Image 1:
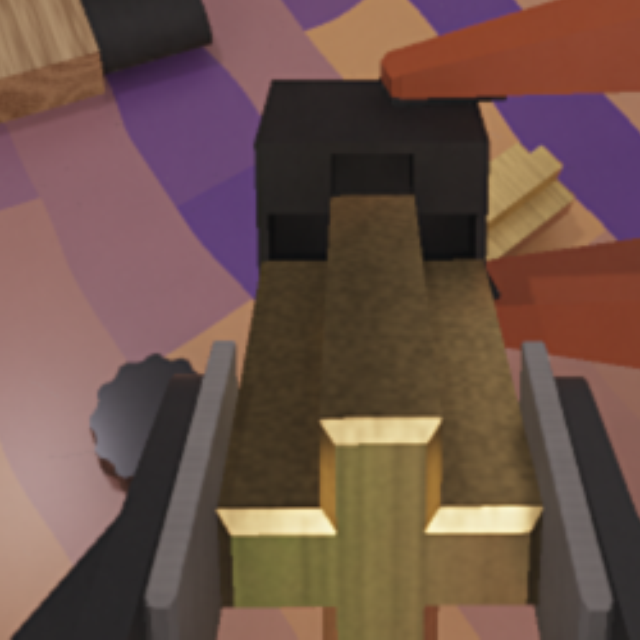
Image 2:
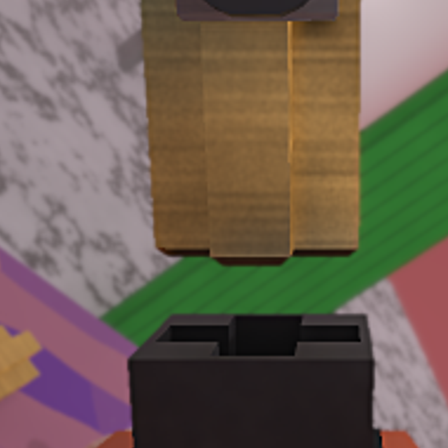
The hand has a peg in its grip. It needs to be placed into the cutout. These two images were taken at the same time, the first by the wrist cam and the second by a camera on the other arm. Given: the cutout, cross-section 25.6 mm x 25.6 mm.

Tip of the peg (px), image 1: x=372, y=292
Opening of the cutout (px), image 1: x=372, y=249
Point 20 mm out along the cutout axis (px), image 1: x=373, y=339
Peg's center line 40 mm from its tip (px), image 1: x=380, y=554
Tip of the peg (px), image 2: x=260, y=253
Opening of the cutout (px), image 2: x=261, y=333
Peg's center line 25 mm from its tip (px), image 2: x=255, y=41
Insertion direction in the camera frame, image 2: [0.00, 0.96, 0.29]
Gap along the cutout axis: 10.4 mm
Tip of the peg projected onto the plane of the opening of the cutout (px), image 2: x=262, y=333
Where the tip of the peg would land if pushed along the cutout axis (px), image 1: x=372, y=249

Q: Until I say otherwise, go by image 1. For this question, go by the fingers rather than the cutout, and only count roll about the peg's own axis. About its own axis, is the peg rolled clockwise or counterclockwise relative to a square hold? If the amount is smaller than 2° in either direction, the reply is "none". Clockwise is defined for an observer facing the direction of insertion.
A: none

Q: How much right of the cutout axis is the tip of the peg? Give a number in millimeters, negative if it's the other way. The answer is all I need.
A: 0.0

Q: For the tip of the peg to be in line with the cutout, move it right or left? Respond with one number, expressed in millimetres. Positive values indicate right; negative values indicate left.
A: 0.0

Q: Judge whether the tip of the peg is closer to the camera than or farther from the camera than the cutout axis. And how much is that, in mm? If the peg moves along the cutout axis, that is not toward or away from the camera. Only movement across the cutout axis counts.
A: Closer, 0.1 mm

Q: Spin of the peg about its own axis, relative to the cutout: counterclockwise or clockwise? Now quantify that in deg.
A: 0°

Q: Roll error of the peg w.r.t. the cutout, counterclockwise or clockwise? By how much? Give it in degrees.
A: 0°

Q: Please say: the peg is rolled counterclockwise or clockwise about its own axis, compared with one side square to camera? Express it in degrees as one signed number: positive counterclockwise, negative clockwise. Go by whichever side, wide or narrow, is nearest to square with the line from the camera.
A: -2
